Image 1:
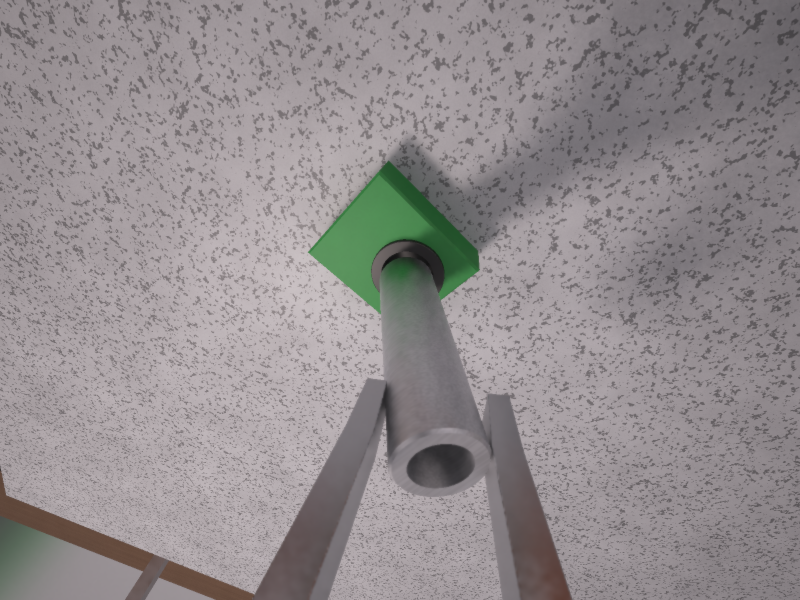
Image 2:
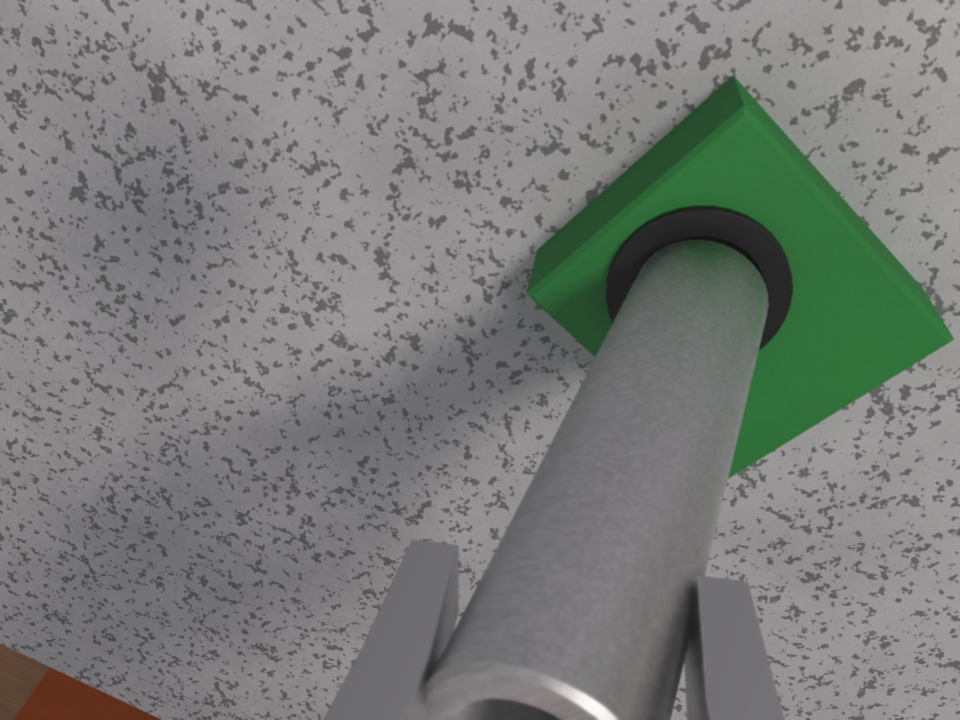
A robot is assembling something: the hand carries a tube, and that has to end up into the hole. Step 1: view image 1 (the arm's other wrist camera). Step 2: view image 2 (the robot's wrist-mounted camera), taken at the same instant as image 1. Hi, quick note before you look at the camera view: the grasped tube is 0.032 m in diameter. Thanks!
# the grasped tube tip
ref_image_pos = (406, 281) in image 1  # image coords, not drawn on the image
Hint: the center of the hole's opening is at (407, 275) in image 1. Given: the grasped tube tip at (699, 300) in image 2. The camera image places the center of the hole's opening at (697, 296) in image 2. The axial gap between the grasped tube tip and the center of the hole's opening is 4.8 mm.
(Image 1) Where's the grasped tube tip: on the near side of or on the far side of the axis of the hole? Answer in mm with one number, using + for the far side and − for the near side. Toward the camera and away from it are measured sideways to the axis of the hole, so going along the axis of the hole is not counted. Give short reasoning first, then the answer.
Image 1: tip at (406, 281), hole at (407, 275)
Image 2: tip at (699, 300), hole at (697, 296)
Let g be the gap along the axis, d the offset away from image 1's camera, and s the offset to the right in image 1
s ≈ 0.3 mm
In image 1 it looks 3.5 mm out along the axis: 0.49 g + 0.87 d = 3.5
In image 2 it looks 1.1 mm out along the axis: 0.46 g - 0.79 d - 0.4 s = 1.1
Solving: g = 4.9 mm, d = 1.3 mm
Answer: 1.3
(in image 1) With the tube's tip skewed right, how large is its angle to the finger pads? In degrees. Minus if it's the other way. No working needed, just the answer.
-13
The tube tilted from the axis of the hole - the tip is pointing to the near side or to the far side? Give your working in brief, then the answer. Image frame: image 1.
Tip at (406, 281)
50 mm back along its center line: (414, 328)
If it were straight, that would be at (391, 331)
The difference has a component of 7.6 px to the near side
At about 1.65 px/mm, that's 7.6 / 1.65 = 4.6 mm
Its rear end leans asin(4.6 / 50) = 5° that way, so its tip points to the far side
Answer: far side
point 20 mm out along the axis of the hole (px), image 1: (402, 292)
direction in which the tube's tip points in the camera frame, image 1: [-0.07, -0.49, 0.87]
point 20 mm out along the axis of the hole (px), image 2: (702, 336)
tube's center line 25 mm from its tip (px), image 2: (679, 354)
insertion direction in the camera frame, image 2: [0.15, -0.52, 0.84]
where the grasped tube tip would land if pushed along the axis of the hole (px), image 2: (698, 291)
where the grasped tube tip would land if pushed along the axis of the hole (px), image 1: (407, 277)
